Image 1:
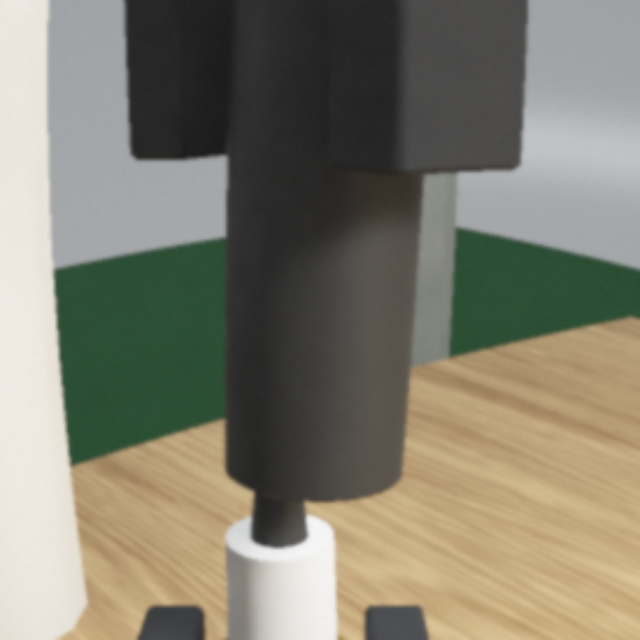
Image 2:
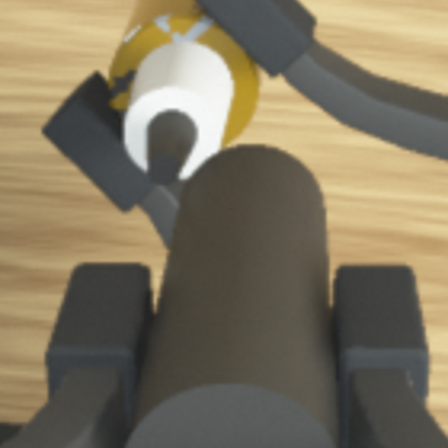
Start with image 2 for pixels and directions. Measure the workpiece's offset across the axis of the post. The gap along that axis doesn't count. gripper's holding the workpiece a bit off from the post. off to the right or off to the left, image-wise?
to the right
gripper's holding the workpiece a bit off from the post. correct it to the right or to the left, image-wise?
to the left
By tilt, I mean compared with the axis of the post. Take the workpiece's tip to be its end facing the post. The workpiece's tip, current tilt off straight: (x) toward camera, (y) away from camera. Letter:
y
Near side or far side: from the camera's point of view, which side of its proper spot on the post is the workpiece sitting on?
Far side
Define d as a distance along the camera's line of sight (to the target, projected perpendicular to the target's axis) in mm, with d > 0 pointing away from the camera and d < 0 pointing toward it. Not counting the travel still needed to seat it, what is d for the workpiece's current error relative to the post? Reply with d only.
3.2
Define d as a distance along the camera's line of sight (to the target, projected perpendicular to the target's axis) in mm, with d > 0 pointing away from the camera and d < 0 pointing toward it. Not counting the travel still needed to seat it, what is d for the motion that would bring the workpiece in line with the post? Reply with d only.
-3.2
